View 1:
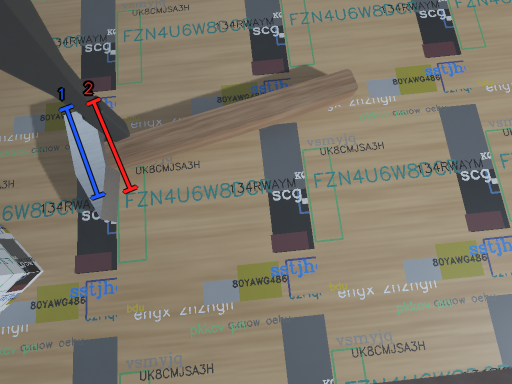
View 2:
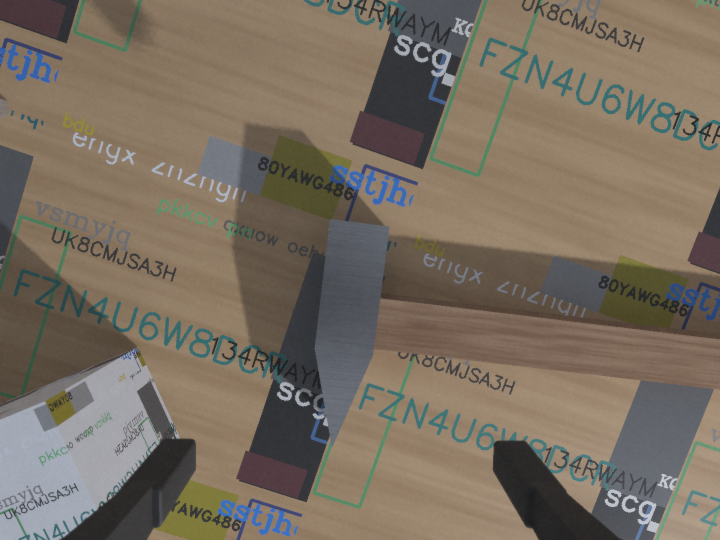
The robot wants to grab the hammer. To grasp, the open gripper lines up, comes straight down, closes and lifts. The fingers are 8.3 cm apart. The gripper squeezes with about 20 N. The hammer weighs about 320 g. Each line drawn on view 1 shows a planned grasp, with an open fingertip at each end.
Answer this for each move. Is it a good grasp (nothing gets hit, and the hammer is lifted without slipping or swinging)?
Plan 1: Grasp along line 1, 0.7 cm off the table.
No
